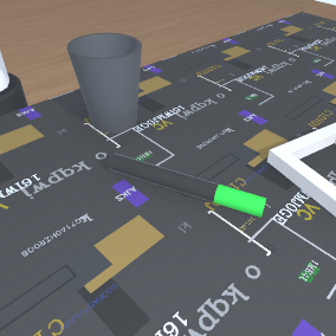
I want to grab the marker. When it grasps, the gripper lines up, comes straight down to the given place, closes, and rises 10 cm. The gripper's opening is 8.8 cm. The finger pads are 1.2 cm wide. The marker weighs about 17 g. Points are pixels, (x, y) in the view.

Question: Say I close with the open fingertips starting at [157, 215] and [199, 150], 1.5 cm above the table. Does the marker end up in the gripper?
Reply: No
